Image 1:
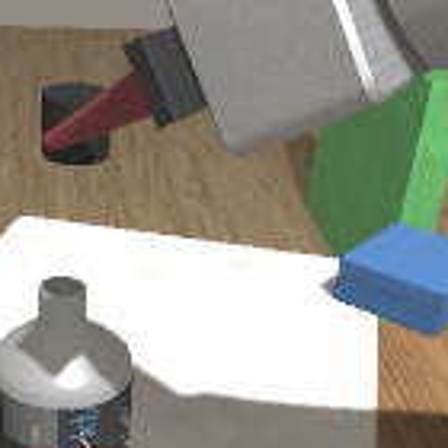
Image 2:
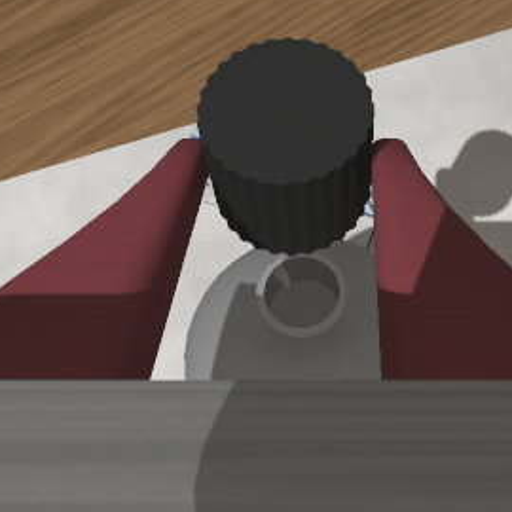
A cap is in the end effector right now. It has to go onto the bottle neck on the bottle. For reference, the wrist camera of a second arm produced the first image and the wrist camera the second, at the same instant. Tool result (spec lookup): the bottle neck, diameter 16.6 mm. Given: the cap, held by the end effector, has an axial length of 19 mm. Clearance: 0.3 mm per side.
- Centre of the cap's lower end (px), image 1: [75, 153]
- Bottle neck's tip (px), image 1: [62, 286]
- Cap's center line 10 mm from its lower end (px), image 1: [76, 121]
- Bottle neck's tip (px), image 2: [301, 291]
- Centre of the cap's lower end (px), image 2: [293, 184]
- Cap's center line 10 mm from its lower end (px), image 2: [289, 145]
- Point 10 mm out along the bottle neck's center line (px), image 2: [299, 268]
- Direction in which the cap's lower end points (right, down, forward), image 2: [0.00, 0.57, 0.82]
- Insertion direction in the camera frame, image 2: [0.00, 0.57, 0.82]
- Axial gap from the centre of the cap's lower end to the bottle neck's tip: 47.4 mm
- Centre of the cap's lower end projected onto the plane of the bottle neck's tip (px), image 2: [306, 315]
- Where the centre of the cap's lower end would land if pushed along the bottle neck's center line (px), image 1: [74, 289]
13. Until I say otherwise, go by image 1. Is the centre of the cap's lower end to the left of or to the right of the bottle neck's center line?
Right
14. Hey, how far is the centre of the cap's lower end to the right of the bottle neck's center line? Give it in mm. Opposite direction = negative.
4.1
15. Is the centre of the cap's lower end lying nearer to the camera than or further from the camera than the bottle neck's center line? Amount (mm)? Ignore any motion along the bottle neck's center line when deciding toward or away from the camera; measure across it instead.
1.8 mm nearer
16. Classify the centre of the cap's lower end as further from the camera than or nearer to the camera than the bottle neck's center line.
Nearer
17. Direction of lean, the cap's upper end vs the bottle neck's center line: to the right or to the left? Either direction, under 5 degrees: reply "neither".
neither
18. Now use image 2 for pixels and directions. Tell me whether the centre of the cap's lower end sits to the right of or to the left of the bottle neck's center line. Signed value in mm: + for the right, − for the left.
0.4
